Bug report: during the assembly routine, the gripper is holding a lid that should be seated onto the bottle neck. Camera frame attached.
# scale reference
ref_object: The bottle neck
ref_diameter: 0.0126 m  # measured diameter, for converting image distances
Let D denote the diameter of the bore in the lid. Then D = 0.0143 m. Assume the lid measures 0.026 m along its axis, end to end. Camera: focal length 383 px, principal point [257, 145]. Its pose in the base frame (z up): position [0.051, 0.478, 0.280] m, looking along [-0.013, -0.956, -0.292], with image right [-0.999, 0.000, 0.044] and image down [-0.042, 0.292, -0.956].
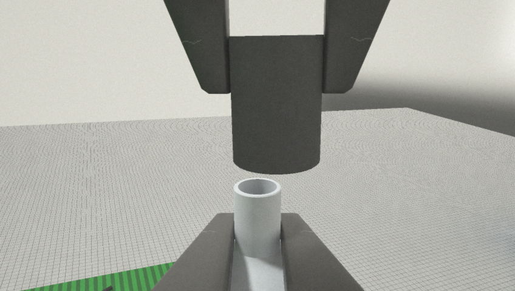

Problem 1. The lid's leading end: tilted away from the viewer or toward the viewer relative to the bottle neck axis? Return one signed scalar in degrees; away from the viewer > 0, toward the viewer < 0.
-1
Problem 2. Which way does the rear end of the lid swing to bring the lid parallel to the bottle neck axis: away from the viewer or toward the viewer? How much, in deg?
1 degree toward
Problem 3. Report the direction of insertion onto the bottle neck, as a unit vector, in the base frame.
[-0.04, -0.01, -1.00]
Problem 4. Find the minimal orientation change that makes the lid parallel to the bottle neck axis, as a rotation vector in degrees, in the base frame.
[-1, -1, 0]
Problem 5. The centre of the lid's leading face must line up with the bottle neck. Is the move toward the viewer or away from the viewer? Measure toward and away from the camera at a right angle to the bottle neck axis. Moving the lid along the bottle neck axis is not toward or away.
away
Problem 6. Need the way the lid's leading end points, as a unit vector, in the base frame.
[-0.06, 0.02, -1.00]
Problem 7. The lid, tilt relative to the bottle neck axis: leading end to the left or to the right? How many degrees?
1 degree right
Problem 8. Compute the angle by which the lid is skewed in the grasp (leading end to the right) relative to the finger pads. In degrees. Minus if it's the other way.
0
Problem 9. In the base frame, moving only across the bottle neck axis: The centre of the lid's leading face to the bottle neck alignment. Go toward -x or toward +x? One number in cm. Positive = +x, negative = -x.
0.4
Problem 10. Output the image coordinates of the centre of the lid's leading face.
[276, 160]
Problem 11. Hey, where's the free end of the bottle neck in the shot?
[257, 186]
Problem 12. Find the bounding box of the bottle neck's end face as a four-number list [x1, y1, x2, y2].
[233, 177, 281, 196]
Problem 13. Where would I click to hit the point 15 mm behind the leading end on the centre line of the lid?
[276, 89]
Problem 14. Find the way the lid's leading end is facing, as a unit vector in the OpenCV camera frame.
[0.02, 0.96, 0.28]
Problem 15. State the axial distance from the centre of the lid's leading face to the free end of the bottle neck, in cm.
1.3
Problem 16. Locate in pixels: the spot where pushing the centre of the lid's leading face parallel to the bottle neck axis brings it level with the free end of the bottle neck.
[275, 215]
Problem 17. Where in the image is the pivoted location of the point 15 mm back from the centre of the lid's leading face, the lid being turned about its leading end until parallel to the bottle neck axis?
[277, 89]
